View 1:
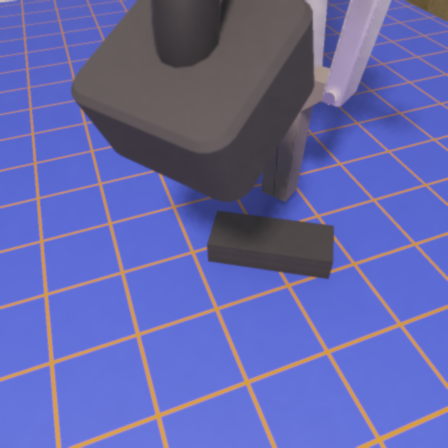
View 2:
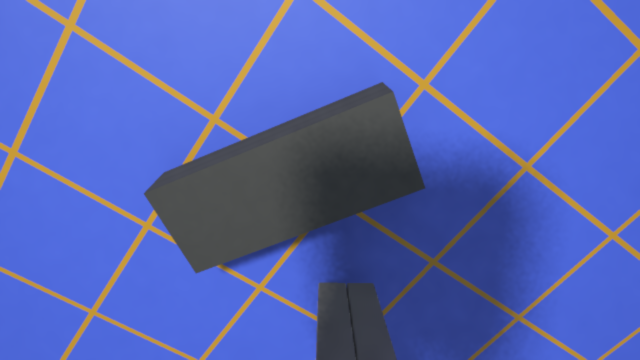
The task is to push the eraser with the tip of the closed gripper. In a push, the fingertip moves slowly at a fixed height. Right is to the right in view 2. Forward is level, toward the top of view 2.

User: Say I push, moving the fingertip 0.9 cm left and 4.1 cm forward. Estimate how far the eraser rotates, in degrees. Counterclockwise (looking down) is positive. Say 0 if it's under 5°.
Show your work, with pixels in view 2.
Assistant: The push goes from (344, 302) to (306, 137).
In view 2, it goes mostly up.
The center of mass is at (287, 179).
The push's line passes right of the center of mass.
Pushing up, right of the center of mass, turns it counterclockwise.
Answer: 30
